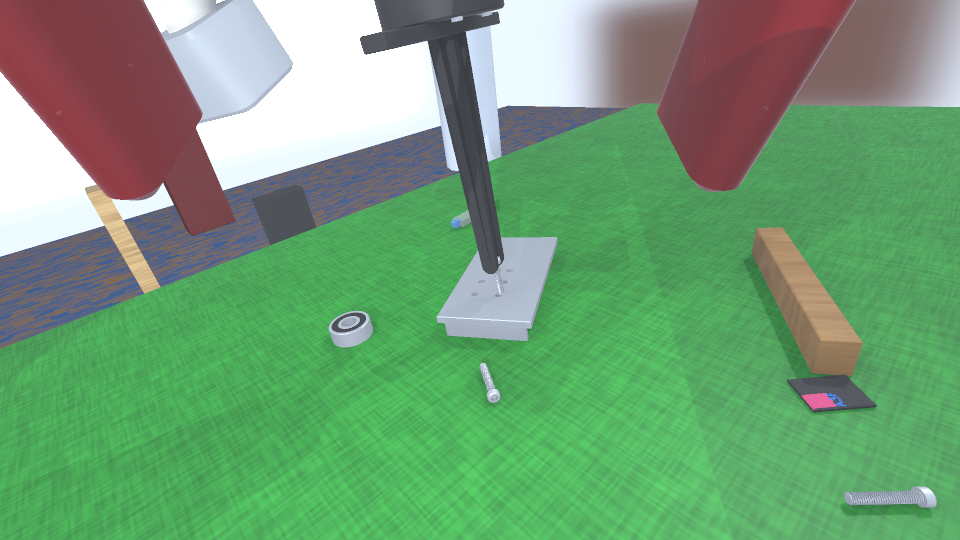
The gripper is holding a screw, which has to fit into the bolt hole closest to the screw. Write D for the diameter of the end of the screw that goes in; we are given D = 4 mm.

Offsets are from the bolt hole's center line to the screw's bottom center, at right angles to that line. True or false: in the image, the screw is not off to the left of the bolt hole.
True
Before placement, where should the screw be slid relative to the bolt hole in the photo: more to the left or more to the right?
It should be slid more to the left.
